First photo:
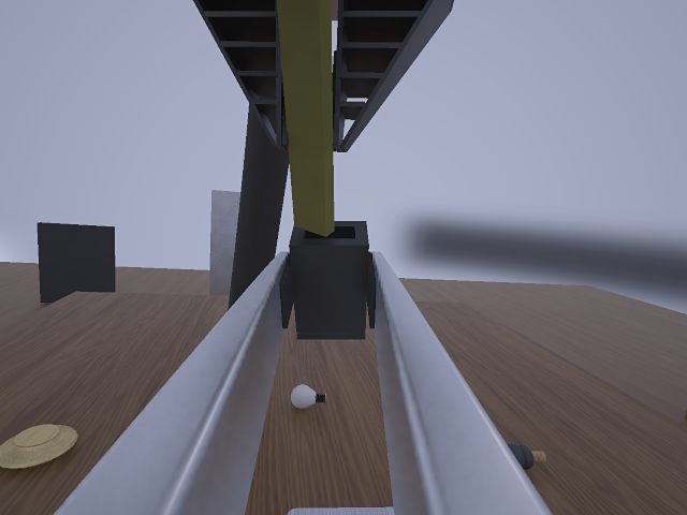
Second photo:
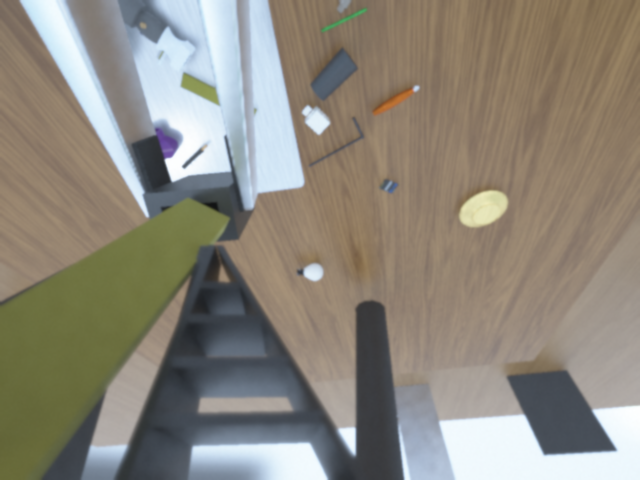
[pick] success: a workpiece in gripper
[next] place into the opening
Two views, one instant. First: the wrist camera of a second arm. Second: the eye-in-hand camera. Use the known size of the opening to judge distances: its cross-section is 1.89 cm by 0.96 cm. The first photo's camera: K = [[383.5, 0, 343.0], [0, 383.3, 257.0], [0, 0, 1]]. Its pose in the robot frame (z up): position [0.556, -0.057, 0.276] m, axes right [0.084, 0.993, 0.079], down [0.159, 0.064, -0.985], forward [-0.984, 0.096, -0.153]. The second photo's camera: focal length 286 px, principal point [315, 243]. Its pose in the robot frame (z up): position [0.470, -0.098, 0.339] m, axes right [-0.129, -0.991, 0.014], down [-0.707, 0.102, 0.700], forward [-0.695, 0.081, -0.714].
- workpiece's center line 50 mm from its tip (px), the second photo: [121, 290]
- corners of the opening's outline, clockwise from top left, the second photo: [160, 206], [217, 201], [222, 228], [168, 233]
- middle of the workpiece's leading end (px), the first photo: [314, 228]
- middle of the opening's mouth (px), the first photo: [329, 232]

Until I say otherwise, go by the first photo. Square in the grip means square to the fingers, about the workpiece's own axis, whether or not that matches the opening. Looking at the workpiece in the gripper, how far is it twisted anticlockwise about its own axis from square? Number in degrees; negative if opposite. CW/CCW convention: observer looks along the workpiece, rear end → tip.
-25.8
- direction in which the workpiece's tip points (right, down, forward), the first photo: [0.00, 0.85, 0.53]
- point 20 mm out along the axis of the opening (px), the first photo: [328, 181]
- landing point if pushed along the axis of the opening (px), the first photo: [314, 234]

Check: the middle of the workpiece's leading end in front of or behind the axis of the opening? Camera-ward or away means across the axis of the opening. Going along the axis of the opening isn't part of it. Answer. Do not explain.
in front
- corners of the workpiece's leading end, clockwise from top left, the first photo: [294, 226], [303, 220], [334, 231], [325, 236]
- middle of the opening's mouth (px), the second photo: [192, 218]
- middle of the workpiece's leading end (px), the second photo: [206, 214]

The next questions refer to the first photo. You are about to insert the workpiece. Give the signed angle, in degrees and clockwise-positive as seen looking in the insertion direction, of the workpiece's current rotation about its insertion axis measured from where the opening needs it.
+33.9°

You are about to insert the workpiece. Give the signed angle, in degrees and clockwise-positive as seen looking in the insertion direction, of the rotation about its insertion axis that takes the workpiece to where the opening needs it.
-33.9°
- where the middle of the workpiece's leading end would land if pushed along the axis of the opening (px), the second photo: [208, 212]
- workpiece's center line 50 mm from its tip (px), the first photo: [307, 79]

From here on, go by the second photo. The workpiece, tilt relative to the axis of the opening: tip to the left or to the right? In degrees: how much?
0.0°

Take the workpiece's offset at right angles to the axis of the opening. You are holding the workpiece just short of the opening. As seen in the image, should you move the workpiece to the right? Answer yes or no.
No

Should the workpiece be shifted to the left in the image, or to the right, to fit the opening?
It should be shifted to the left.
